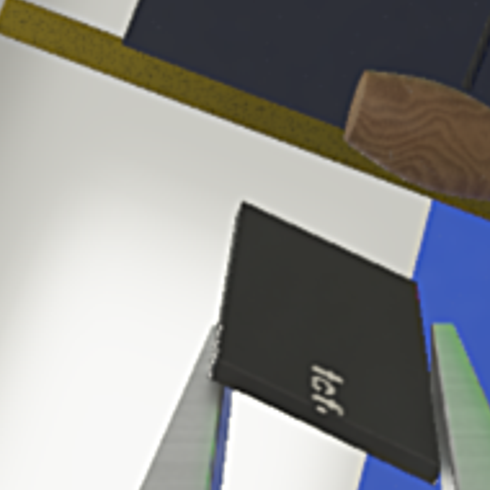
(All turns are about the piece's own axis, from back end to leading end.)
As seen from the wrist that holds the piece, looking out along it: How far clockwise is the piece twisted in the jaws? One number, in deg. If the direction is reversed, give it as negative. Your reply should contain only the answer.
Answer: 24
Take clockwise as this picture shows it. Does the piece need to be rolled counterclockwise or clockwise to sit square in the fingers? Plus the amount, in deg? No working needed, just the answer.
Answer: 24° counterclockwise
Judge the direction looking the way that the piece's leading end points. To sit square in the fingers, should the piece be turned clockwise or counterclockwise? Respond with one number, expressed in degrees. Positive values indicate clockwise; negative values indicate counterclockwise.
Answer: -24
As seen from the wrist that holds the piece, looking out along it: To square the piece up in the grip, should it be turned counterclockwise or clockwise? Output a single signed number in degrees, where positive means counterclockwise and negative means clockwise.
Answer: 24
